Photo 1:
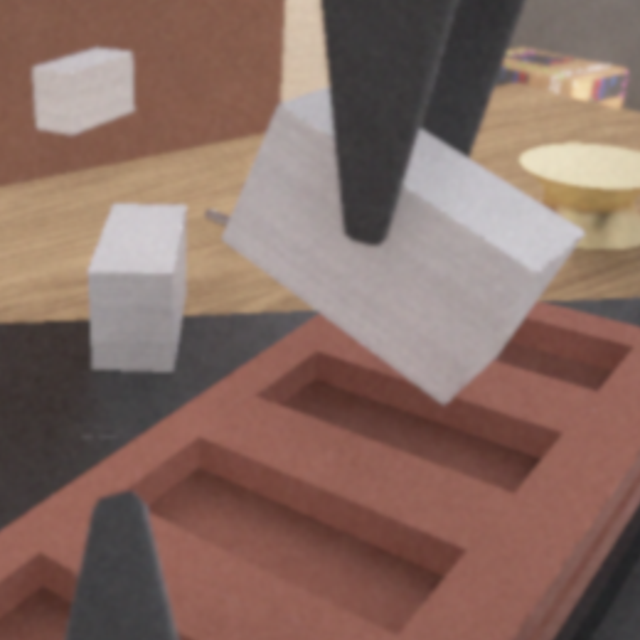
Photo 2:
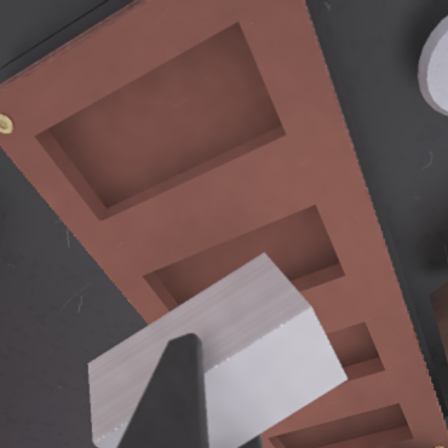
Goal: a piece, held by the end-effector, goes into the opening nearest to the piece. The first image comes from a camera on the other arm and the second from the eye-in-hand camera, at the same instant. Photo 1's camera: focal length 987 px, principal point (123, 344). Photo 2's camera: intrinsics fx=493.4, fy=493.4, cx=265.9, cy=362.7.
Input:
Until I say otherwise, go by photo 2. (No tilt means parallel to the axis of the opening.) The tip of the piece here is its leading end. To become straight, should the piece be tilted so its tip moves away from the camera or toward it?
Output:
It should be tilted so its tip moves toward the camera.
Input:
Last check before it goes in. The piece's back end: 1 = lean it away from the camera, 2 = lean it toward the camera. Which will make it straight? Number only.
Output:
1
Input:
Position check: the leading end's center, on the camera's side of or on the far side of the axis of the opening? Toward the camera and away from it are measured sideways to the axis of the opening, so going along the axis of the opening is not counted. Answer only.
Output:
Far side
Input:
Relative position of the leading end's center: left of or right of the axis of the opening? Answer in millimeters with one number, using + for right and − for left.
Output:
-10.3
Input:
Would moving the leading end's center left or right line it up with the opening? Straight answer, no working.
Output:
Right
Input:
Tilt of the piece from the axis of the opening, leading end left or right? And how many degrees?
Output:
17.2° left
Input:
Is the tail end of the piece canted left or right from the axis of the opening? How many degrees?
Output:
17.2° right
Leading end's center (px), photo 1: (356, 298)
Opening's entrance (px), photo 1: (403, 413)
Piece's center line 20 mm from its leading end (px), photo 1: (402, 216)
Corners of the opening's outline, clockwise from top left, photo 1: (254, 395), (316, 350), (564, 432), (514, 493)
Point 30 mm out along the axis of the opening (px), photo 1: (419, 276)
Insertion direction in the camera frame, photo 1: [0.03, 0.88, 0.47]
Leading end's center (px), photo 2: (199, 339)
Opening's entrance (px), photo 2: (243, 275)
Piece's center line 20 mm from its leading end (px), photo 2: (216, 381)
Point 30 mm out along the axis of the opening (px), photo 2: (238, 346)
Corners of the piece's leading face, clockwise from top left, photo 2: (88, 363), (264, 252), (299, 318), (141, 417)
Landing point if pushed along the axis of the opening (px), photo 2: (207, 289)
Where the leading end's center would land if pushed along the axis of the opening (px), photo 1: (348, 394)
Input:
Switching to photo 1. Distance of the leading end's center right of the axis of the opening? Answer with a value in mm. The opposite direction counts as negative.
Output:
-11.2
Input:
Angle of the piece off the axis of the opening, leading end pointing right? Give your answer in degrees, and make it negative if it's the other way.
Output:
-20.5
